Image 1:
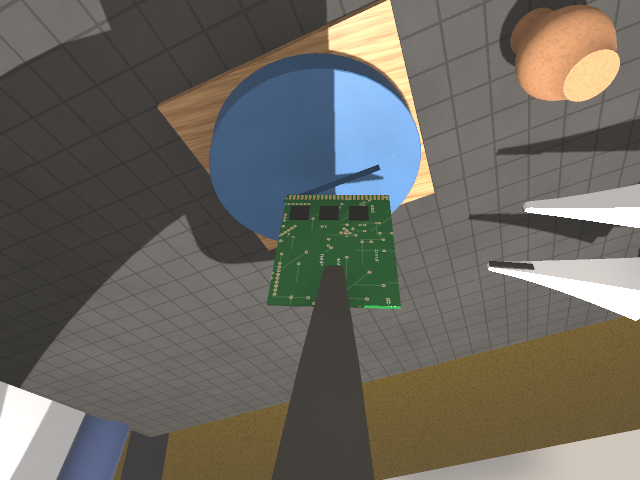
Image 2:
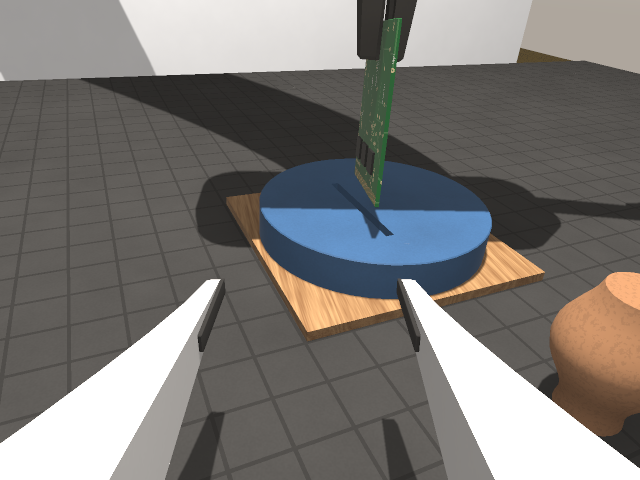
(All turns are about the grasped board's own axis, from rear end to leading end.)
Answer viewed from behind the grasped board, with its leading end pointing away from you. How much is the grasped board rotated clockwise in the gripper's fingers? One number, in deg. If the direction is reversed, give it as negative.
0

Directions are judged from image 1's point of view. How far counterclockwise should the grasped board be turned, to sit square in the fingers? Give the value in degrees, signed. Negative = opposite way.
0
